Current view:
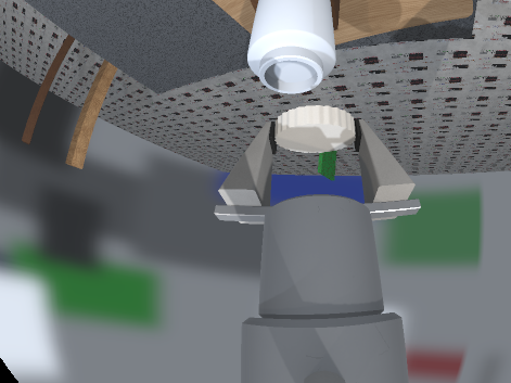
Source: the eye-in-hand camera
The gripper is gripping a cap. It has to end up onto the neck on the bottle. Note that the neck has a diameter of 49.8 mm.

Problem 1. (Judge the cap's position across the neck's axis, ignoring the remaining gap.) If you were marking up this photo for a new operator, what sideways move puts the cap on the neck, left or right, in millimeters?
Left, 17.5 mm
